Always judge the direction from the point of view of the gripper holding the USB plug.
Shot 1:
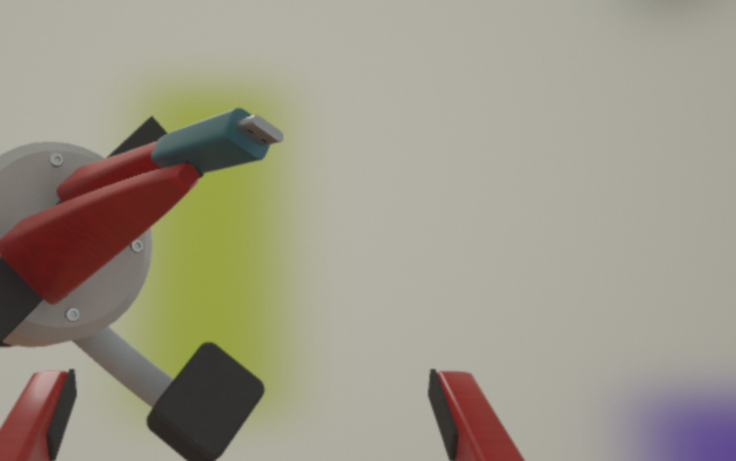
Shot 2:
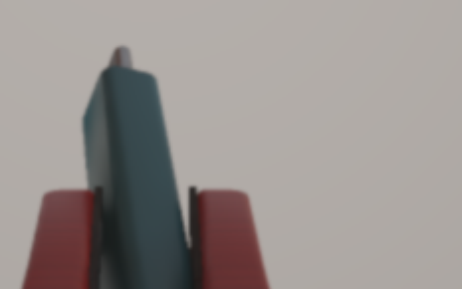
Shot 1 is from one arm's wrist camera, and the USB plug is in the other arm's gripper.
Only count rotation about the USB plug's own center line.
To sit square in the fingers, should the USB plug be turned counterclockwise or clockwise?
counterclockwise
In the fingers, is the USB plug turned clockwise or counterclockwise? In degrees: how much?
19° clockwise
